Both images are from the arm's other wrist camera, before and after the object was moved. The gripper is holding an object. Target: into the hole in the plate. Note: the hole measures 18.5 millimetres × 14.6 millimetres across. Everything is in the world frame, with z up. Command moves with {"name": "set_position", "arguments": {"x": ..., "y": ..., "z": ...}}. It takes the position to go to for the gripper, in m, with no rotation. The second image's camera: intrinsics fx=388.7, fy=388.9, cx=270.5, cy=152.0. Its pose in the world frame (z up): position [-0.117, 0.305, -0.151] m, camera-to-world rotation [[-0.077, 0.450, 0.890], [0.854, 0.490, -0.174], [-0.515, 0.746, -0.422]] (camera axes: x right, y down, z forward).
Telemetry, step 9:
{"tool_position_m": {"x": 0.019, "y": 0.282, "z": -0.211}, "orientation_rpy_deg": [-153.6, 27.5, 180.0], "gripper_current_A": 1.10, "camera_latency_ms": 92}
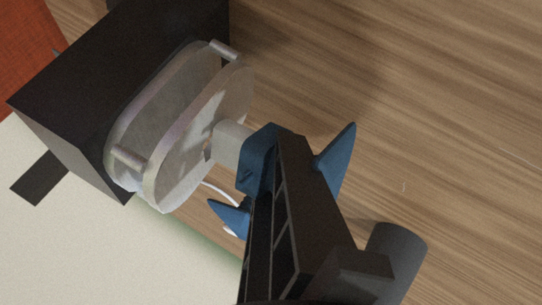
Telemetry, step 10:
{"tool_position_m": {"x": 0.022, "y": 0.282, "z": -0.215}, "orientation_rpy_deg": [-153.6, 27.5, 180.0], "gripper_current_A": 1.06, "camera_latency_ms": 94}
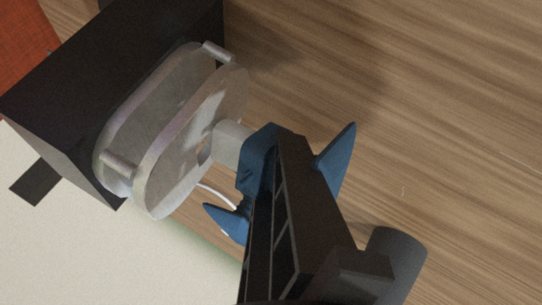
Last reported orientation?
[-153.6, 27.5, 180.0]

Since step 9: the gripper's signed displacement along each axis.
{"x": 0.003, "y": 0.000, "z": -0.004}
